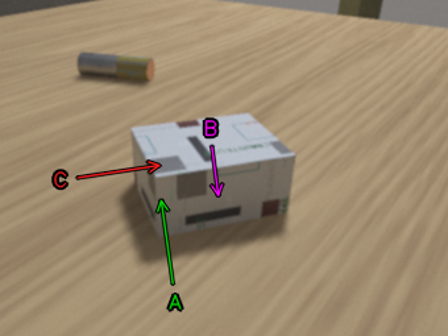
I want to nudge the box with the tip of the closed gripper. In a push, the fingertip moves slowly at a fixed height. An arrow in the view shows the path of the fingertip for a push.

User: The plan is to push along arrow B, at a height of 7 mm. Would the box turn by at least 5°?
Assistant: Yes
